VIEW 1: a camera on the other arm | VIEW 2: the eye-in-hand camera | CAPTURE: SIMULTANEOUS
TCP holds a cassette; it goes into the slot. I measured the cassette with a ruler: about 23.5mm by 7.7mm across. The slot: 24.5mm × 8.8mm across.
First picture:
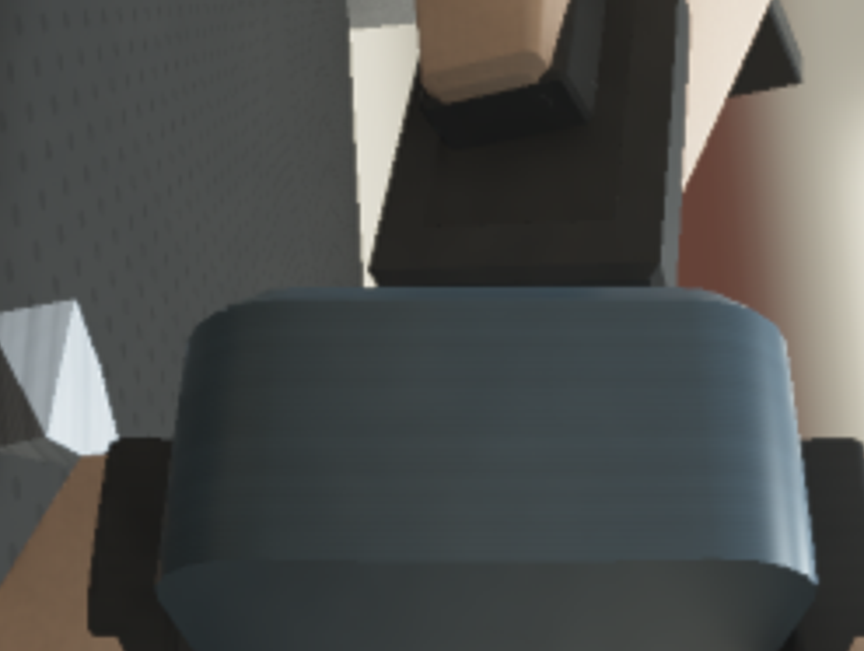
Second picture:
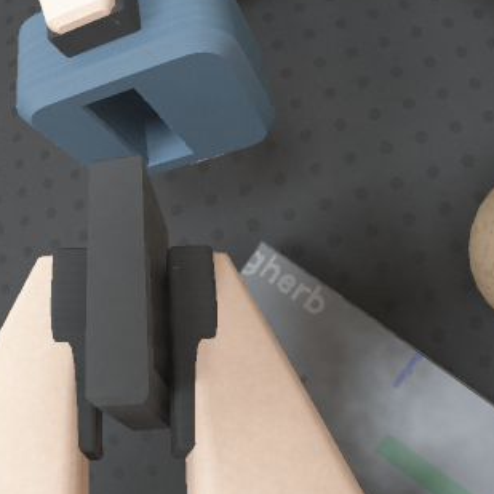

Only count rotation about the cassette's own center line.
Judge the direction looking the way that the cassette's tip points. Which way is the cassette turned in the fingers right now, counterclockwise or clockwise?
counterclockwise

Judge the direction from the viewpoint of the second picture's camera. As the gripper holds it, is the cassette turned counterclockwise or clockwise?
counterclockwise

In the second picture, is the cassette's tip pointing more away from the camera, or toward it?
away
